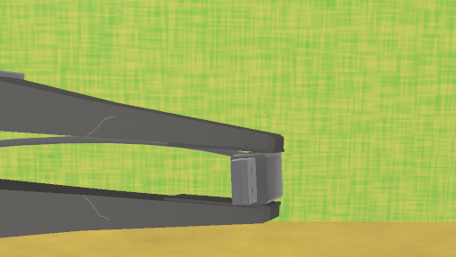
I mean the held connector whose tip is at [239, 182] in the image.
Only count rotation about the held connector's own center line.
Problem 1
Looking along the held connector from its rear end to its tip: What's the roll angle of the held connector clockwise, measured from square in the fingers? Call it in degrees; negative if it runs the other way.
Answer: +6
